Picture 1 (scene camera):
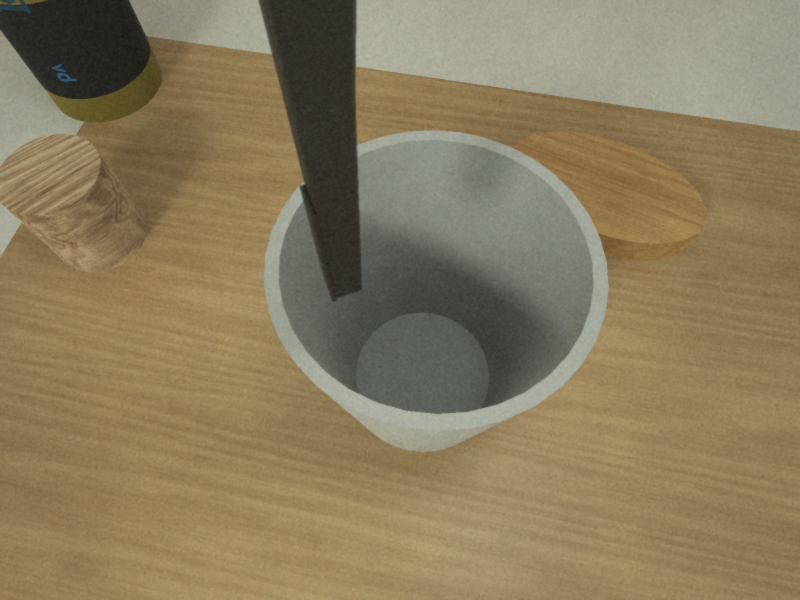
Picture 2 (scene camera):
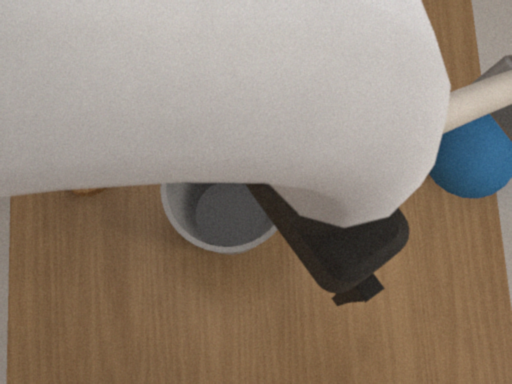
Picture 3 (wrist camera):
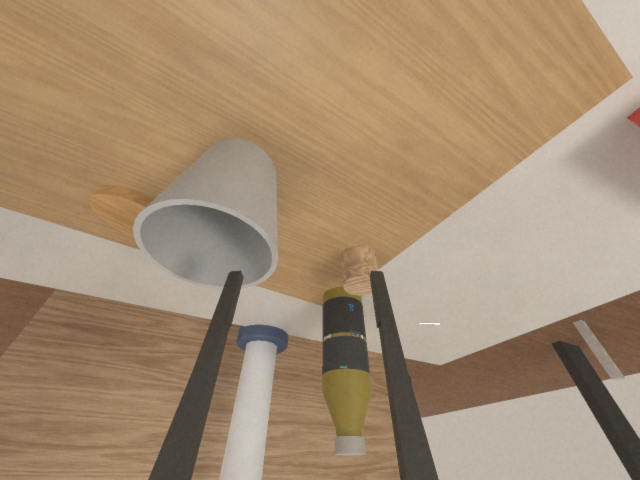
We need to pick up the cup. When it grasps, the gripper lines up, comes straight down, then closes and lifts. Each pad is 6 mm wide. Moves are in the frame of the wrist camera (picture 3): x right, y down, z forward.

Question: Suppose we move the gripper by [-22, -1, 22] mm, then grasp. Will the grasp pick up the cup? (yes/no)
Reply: no

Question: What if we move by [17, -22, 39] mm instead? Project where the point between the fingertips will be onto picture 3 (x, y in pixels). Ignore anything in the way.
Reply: [334, 233]

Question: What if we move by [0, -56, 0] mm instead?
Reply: [306, 163]

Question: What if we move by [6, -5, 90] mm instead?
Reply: [318, 253]

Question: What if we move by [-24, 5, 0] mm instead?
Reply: [259, 283]

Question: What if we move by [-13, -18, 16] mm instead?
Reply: [284, 238]

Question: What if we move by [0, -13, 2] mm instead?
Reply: [306, 247]

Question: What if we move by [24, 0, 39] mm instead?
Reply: [345, 265]

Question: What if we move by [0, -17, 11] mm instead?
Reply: [307, 239]
